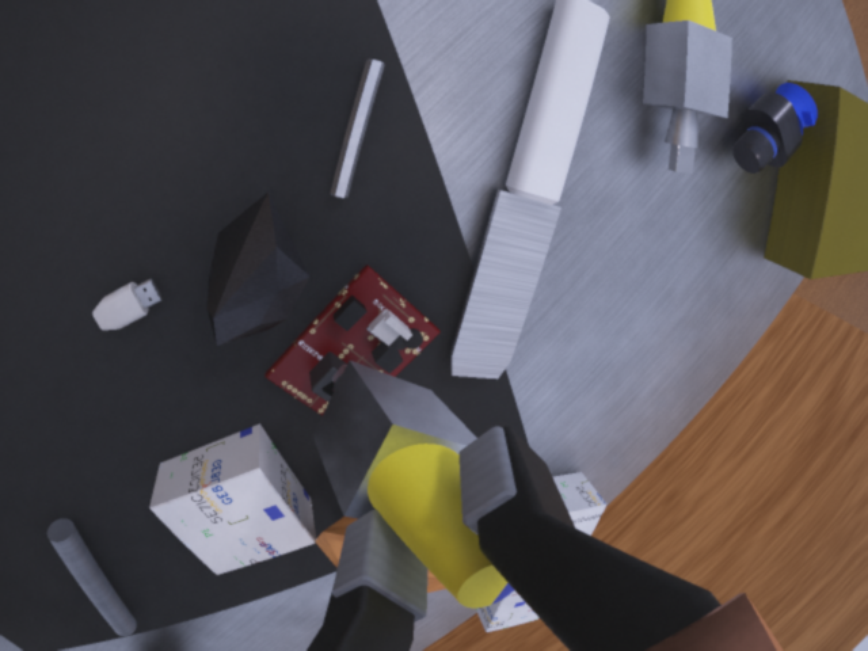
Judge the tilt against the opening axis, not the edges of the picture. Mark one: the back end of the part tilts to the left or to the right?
right

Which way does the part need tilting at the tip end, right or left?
Right

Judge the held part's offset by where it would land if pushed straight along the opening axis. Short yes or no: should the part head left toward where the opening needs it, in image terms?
Yes

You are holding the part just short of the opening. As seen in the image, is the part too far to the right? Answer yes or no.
Yes

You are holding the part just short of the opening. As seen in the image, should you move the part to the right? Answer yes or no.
No

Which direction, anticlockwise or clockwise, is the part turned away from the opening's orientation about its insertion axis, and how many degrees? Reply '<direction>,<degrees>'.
anticlockwise,15

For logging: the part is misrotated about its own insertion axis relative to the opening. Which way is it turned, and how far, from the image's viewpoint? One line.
counterclockwise 15 degrees

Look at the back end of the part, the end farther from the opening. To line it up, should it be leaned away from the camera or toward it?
Away

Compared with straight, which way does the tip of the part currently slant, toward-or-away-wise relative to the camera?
Away from the camera

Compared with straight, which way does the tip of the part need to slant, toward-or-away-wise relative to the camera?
Toward the camera

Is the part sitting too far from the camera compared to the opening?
No
